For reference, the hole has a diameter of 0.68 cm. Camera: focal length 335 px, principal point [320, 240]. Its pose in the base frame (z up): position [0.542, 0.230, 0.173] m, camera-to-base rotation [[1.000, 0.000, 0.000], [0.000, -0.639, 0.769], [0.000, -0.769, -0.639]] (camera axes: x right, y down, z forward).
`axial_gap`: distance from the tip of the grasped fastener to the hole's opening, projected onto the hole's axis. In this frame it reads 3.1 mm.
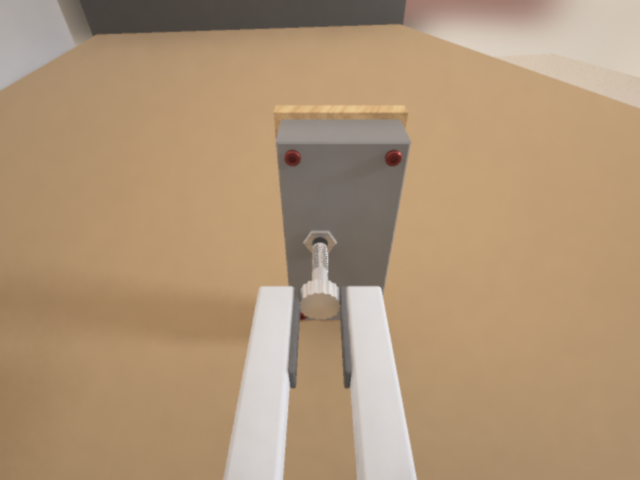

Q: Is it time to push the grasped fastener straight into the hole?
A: Yes. It's lined up and straight, so push it straight in.
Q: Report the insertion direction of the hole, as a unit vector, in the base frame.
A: [0.00, 1.00, 0.00]
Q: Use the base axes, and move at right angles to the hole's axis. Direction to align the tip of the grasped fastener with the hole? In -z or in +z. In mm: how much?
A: 0.2 mm -z
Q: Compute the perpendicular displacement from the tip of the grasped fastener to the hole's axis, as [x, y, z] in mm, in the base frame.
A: [0.0, 0.0, -0.2]
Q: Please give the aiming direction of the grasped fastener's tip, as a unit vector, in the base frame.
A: [0.00, 1.00, 0.00]
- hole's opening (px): [319, 243]
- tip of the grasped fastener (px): [319, 248]
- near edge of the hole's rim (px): [319, 237]
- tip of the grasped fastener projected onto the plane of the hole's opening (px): [319, 243]
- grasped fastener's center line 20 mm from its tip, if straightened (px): [319, 284]
